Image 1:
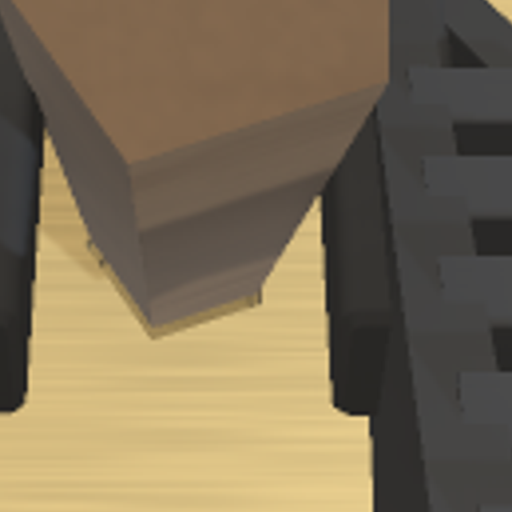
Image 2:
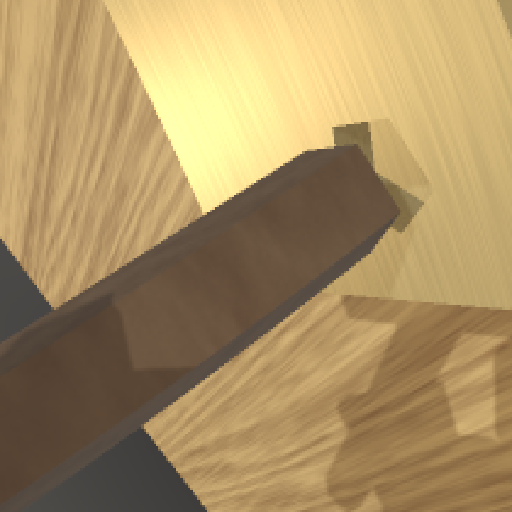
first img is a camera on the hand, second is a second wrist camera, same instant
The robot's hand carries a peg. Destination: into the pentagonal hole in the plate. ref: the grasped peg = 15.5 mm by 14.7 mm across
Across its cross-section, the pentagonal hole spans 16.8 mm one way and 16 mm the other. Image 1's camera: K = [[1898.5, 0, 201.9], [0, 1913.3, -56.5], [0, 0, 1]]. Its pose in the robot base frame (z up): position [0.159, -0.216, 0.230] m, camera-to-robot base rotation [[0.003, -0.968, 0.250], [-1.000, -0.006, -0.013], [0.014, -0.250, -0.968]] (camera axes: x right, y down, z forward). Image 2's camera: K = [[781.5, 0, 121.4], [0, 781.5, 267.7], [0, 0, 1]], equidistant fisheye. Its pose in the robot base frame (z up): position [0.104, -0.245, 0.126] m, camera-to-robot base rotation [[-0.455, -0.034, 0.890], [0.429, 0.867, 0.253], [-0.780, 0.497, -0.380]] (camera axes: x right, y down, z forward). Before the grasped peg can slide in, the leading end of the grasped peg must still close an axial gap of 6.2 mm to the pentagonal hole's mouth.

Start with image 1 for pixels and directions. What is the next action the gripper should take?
It's lined up and straight, so guide it straight in.
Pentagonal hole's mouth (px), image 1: (182, 244)
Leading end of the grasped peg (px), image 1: (182, 237)
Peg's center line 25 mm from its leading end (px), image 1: (184, 202)
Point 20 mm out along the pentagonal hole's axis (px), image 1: (183, 220)
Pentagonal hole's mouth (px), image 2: (378, 173)
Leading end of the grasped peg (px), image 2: (349, 195)
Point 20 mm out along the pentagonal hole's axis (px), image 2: (274, 248)
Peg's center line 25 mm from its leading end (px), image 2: (202, 298)
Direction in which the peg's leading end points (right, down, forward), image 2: [0.78, -0.49, 0.38]
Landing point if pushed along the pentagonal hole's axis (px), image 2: (378, 173)
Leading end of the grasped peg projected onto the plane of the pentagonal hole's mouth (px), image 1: (182, 244)
